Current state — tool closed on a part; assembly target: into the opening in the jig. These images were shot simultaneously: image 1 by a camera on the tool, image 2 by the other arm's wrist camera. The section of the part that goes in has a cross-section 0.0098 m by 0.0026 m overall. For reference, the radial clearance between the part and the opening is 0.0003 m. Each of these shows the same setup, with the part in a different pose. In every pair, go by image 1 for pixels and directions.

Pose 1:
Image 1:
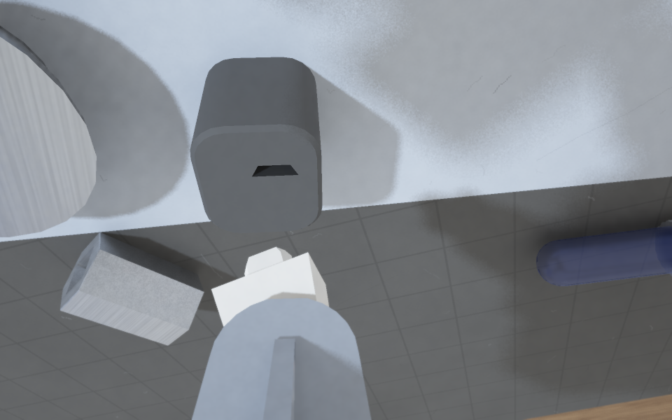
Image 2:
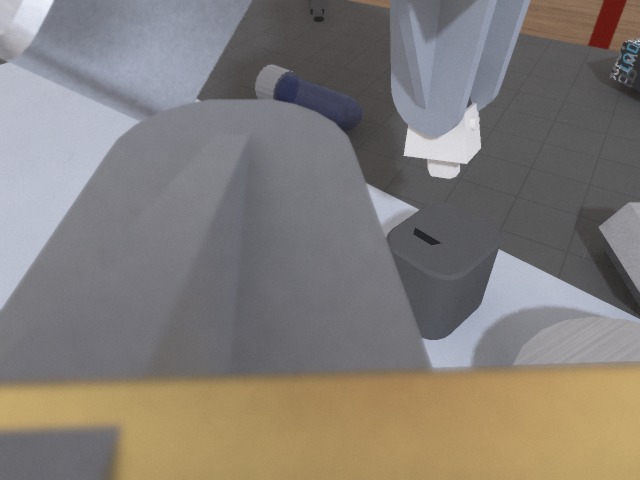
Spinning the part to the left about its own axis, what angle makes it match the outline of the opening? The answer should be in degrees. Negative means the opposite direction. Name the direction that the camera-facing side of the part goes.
-15
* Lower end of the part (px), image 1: [264, 254]
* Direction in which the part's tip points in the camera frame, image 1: [-0.29, -0.75, 0.60]

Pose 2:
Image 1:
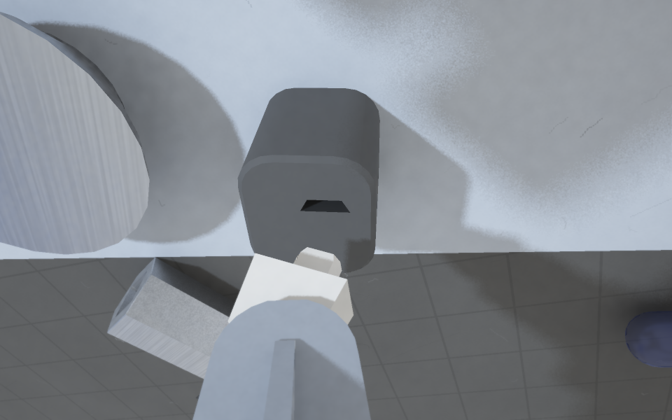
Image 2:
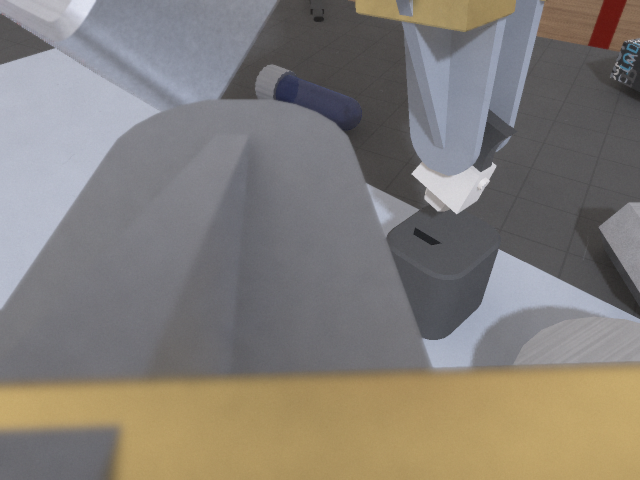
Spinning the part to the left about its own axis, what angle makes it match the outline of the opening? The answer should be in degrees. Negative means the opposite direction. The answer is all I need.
-2
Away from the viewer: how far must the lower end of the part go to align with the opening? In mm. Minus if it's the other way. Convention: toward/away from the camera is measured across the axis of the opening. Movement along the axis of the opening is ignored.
-2
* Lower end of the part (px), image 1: [321, 253]
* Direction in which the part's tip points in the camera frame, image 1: [0.37, -0.74, 0.57]

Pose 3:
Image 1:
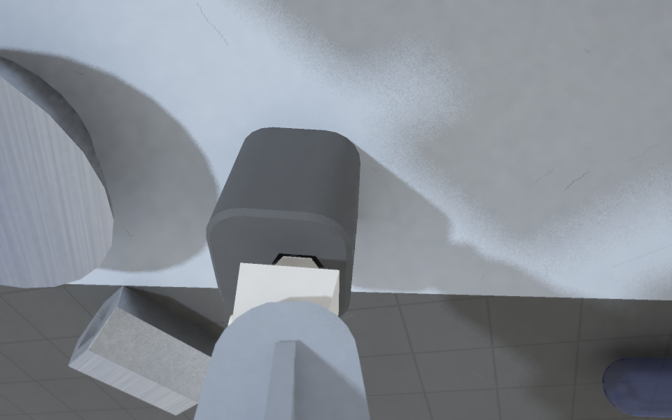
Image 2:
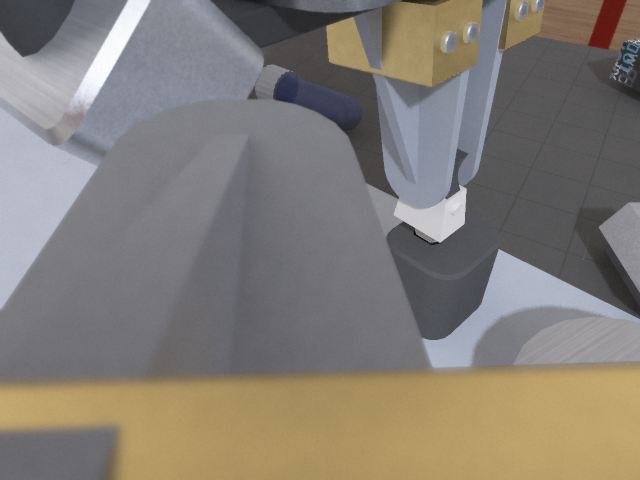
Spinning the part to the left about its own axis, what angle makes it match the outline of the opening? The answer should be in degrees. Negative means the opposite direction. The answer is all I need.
0
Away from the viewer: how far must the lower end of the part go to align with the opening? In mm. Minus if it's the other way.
0
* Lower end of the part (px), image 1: [297, 260]
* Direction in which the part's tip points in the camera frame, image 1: [0.08, -0.66, 0.75]

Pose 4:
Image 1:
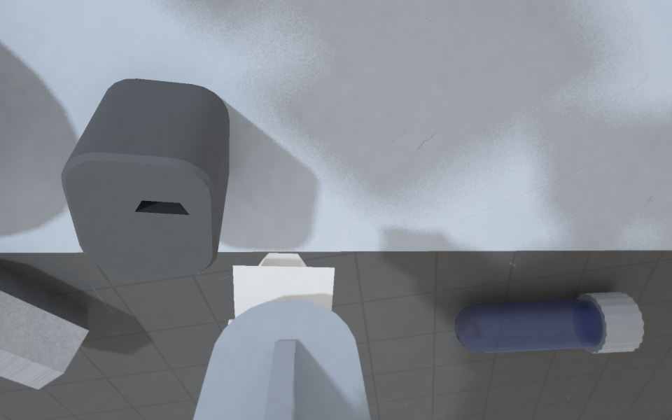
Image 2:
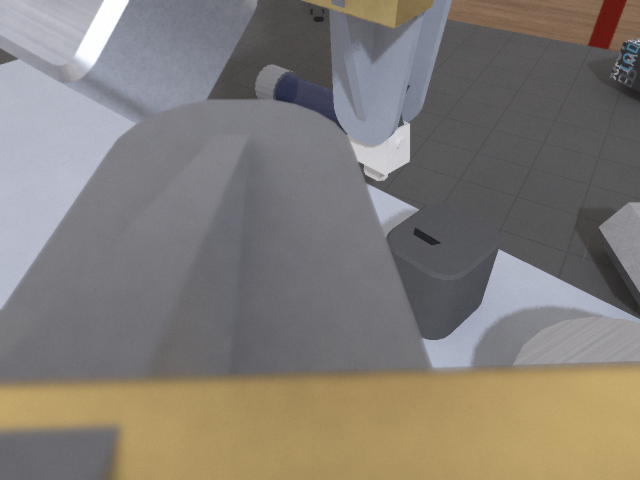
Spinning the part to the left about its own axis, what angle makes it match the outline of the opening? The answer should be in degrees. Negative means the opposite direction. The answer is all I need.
-2
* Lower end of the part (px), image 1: [283, 256]
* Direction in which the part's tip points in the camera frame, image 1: [-0.08, -0.72, 0.69]
